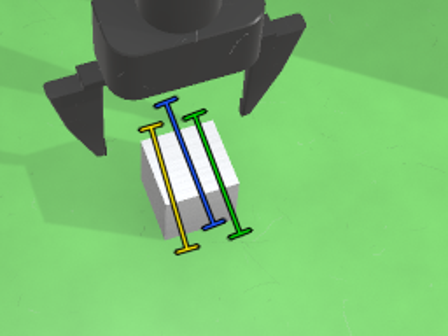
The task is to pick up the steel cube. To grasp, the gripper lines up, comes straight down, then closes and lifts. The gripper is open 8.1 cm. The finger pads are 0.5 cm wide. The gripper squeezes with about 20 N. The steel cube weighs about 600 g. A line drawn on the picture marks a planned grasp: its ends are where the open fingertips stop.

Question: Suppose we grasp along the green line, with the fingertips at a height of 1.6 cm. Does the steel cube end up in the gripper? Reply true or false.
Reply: true
